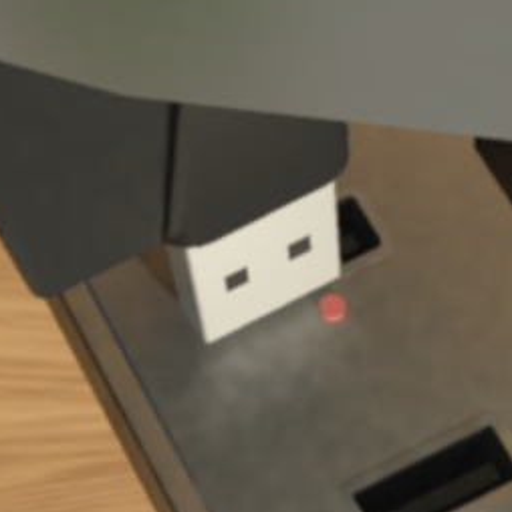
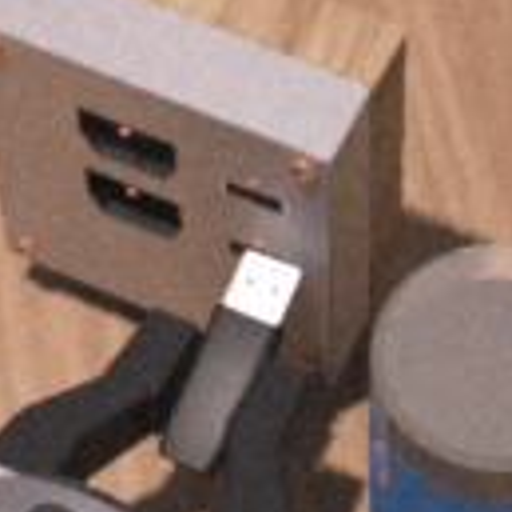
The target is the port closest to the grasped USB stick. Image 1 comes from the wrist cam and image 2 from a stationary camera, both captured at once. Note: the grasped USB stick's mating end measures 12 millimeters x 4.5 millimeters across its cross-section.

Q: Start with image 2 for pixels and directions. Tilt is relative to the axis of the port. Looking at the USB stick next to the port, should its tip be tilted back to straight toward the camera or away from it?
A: Its tip should be tilted back away from the camera.

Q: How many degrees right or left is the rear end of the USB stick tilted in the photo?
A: 6° right.

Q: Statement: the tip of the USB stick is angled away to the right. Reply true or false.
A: false

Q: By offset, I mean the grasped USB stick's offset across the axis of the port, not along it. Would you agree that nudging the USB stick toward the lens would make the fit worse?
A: Yes

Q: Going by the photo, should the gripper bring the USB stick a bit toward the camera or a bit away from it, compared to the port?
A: A bit away from the camera, 3.2 mm.

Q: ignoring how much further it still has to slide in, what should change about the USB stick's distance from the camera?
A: make it farther

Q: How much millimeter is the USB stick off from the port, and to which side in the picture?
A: 3.8 mm to the right
